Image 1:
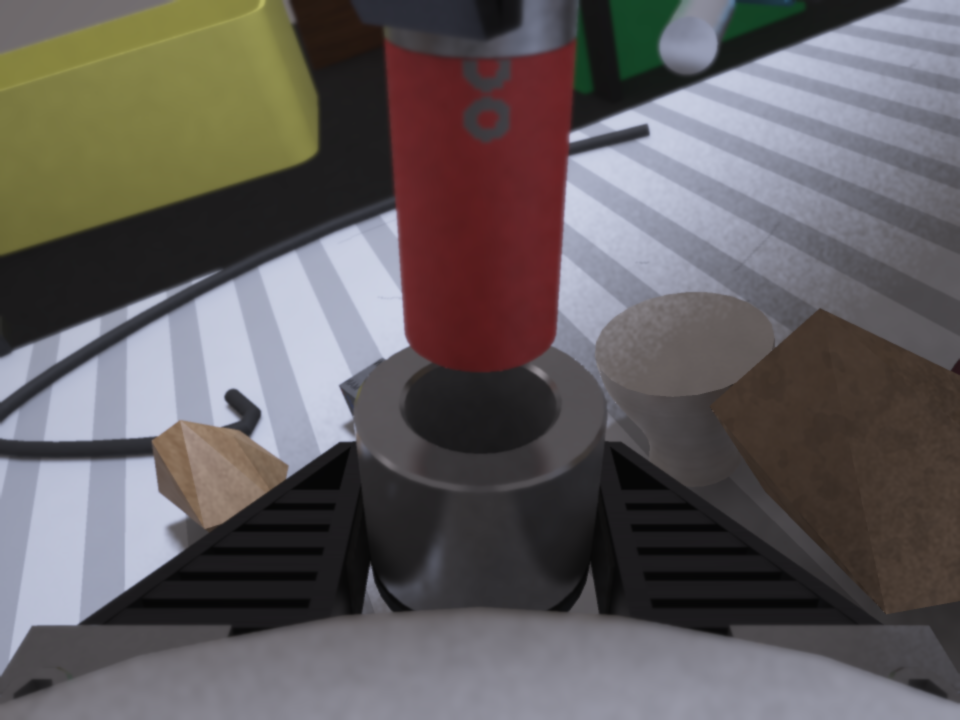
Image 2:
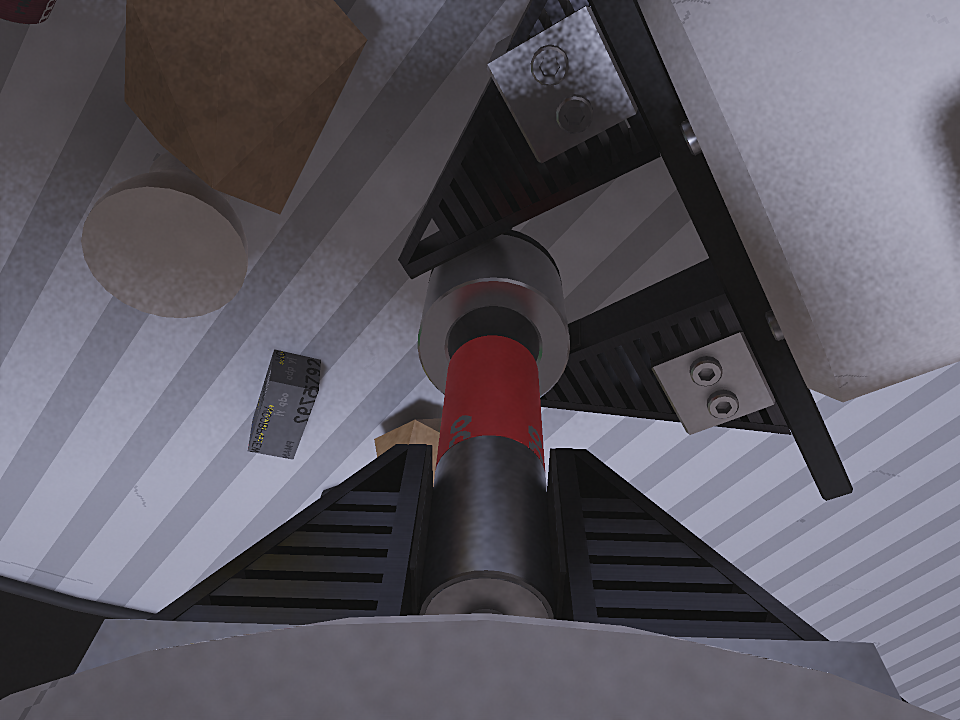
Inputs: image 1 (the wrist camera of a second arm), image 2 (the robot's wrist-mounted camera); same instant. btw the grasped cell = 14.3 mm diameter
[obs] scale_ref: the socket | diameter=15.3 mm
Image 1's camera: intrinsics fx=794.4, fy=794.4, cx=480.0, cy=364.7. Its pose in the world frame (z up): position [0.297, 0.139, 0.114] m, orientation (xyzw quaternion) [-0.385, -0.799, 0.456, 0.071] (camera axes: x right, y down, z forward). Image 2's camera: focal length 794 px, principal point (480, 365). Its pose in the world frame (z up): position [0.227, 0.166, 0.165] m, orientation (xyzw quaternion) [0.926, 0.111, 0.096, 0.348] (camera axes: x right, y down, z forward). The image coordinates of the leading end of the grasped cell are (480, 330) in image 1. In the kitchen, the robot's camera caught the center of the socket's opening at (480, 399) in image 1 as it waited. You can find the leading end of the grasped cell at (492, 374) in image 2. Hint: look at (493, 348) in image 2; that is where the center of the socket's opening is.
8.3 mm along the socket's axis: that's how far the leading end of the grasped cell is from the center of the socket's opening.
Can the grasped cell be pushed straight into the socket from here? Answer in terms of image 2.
Yes. It's lined up and straight, so push it straight in.
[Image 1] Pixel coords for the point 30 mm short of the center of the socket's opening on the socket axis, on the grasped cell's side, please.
(480, 97)
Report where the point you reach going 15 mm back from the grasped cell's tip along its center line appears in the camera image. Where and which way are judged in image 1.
(480, 179)
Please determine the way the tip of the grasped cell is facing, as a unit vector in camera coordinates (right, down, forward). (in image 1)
[0.00, 0.81, 0.58]
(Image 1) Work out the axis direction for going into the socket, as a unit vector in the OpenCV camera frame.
[0.00, 0.81, 0.58]
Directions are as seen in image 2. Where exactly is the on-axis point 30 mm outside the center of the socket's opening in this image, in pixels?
(490, 457)
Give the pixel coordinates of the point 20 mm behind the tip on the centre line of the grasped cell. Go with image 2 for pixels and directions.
(490, 450)
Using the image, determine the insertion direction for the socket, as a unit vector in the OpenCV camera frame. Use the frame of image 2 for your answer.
[0.03, -0.50, 0.86]
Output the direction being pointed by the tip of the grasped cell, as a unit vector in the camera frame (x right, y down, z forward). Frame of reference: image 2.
[0.03, -0.50, 0.86]
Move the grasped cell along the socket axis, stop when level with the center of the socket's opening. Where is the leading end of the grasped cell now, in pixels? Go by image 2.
(493, 348)
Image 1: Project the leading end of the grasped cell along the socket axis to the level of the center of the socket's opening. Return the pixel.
(480, 399)
